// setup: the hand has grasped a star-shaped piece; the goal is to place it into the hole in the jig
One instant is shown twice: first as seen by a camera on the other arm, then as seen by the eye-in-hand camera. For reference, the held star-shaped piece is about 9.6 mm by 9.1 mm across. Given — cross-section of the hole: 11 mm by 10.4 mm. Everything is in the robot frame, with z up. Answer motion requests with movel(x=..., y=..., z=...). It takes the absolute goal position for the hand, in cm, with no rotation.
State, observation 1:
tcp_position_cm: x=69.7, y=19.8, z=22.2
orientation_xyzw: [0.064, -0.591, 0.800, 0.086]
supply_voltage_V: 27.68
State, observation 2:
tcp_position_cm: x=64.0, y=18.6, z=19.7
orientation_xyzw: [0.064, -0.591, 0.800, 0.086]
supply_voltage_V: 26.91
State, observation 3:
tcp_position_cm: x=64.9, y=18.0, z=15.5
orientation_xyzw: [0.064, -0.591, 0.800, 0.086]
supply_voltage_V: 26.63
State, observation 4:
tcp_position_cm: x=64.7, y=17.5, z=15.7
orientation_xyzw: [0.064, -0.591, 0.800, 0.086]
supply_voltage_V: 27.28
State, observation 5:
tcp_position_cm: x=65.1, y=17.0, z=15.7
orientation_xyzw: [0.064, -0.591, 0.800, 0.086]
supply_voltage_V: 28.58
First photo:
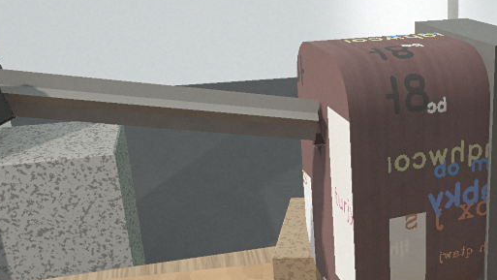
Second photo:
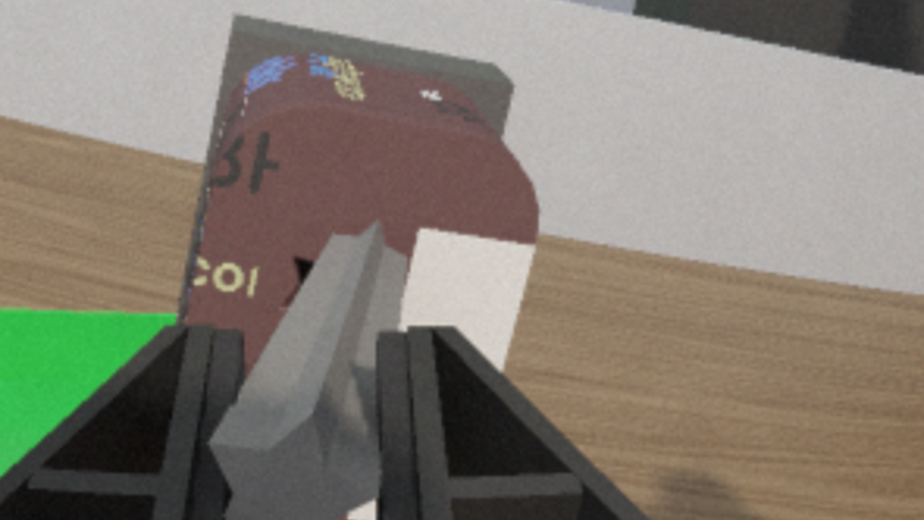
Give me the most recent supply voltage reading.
28.58 V
